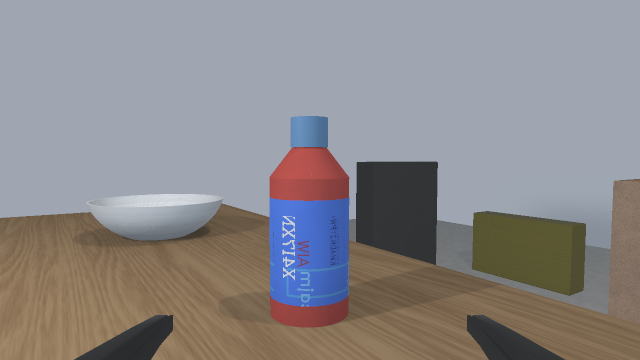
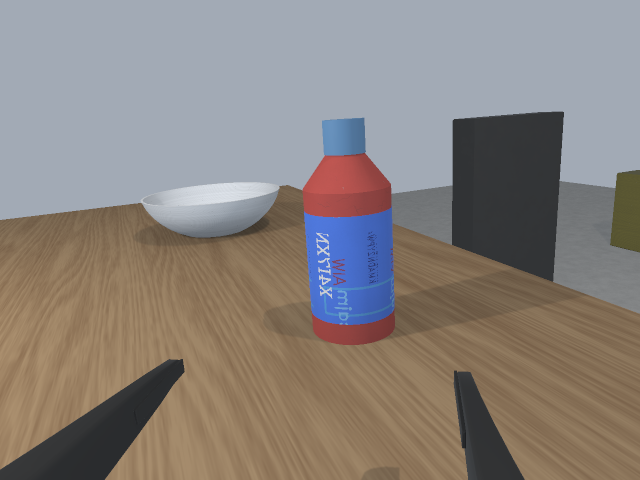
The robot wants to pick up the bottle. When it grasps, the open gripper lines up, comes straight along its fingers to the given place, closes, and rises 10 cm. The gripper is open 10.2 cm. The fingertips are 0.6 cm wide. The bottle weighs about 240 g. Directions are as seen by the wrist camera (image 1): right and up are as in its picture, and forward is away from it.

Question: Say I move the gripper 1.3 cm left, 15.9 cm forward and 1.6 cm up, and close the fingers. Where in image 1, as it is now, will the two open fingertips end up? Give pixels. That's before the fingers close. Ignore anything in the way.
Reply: (234, 225) and (371, 225)

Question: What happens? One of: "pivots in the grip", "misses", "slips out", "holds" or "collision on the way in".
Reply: holds

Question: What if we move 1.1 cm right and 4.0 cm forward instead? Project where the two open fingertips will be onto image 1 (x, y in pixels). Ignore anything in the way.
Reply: (230, 290) and (458, 290)

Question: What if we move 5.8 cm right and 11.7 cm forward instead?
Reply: (331, 257) and (491, 257)
